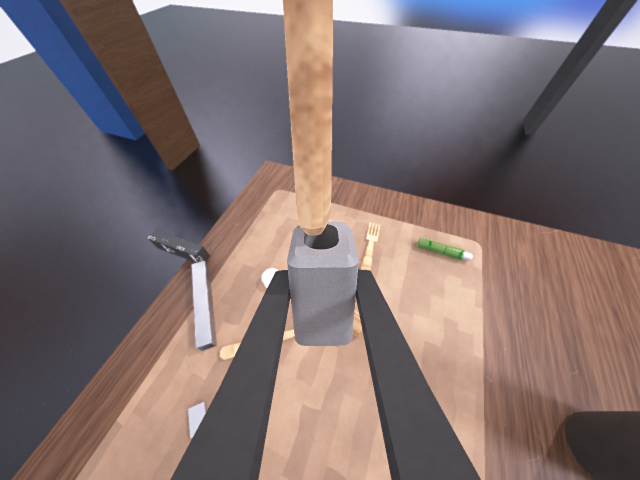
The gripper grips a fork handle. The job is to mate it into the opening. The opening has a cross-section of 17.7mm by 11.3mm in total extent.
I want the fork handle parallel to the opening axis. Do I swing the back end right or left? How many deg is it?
0°
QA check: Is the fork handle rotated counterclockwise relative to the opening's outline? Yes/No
No
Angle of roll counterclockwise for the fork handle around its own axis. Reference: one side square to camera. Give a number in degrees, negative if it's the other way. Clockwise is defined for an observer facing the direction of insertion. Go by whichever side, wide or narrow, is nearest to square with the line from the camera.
-13
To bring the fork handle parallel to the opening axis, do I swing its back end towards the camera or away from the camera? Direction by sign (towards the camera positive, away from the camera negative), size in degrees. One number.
0
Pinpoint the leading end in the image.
[315, 228]
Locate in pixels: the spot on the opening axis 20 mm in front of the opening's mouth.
[320, 174]
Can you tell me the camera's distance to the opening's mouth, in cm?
7.9 cm
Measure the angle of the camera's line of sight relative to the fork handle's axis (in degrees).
63°
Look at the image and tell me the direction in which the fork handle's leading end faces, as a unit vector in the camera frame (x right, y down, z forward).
[0.01, 0.87, 0.50]
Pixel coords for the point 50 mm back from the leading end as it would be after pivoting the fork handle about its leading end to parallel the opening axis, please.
[310, 31]
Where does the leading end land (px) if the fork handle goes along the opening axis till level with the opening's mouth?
[315, 234]
